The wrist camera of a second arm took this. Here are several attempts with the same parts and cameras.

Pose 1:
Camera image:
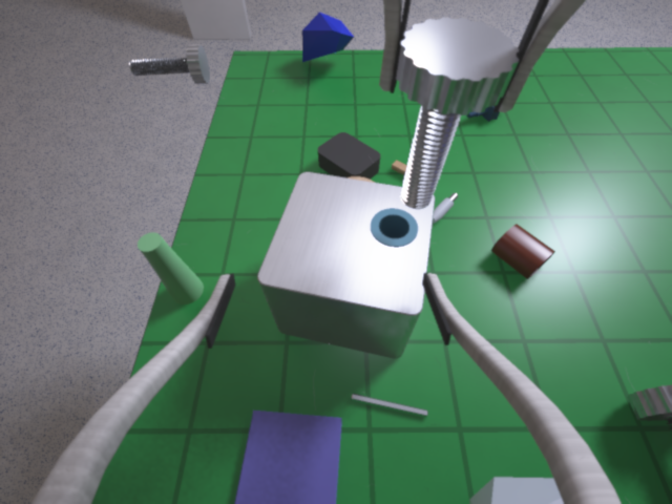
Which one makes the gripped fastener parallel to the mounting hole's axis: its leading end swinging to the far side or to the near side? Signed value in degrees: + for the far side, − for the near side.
-2
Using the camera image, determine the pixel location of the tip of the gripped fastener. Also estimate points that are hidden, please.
(415, 198)

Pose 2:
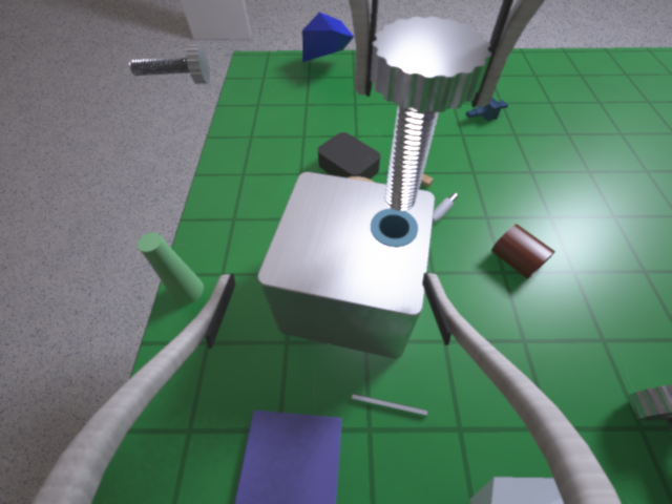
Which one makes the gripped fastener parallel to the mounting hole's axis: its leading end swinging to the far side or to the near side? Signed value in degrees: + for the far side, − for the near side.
0
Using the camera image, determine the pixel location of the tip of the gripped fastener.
(399, 200)

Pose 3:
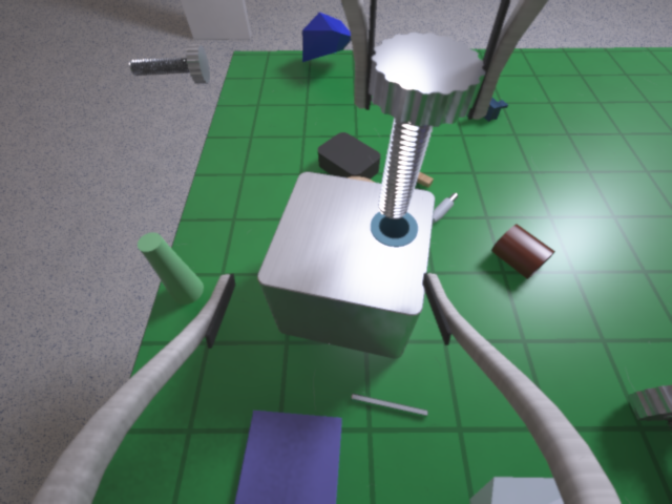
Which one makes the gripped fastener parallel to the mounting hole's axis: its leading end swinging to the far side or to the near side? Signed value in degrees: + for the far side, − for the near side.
0
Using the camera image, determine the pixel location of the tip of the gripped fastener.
(392, 207)

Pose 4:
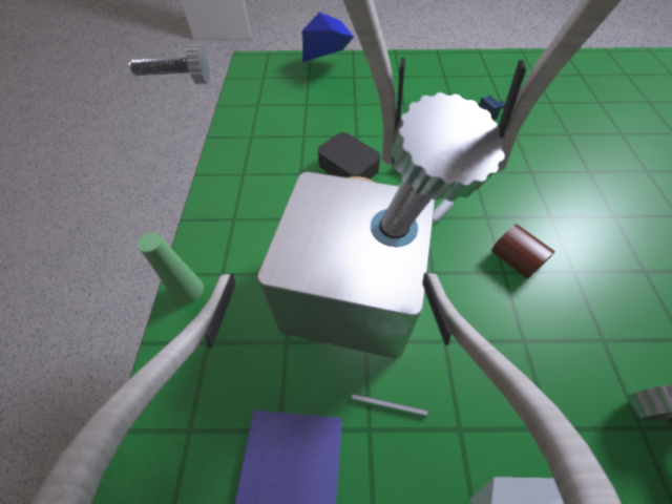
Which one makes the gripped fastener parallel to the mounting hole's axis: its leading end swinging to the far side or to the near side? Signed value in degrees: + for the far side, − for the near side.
-12
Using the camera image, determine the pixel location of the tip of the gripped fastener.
(394, 224)

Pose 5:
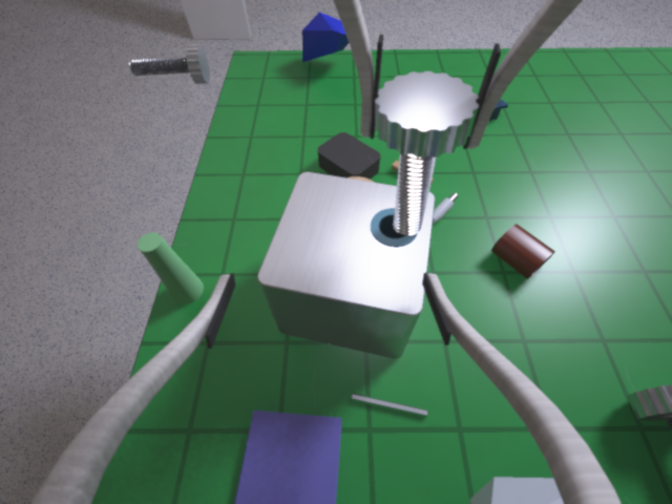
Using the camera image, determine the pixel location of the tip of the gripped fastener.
(407, 225)

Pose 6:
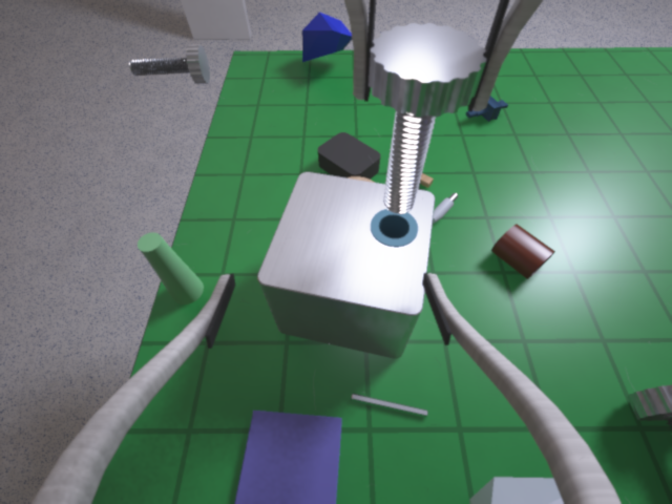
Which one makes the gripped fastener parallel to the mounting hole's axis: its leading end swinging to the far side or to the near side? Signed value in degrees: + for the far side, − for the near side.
0
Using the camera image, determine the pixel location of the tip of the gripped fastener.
(398, 203)

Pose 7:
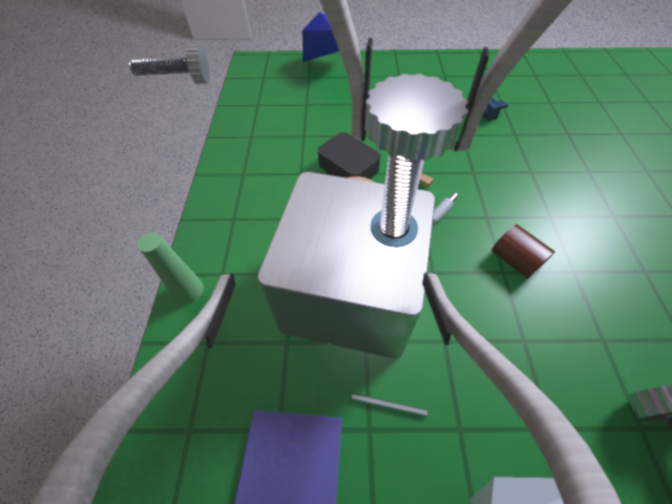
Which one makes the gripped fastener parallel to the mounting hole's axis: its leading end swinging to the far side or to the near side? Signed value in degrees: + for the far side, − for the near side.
0
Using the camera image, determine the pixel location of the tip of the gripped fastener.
(393, 225)

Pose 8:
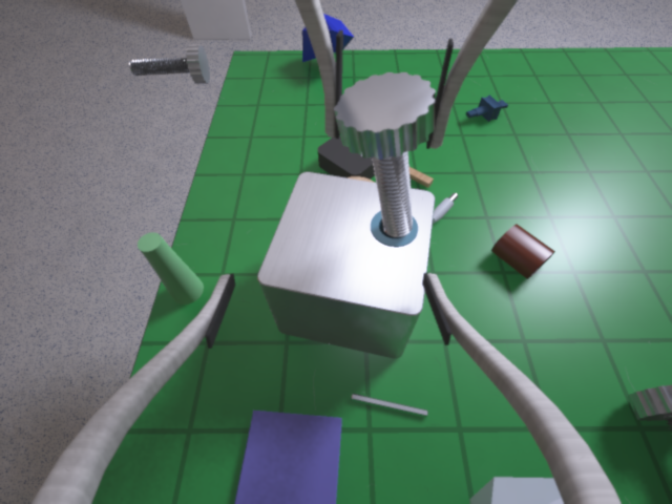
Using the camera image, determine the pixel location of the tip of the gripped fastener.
(398, 226)
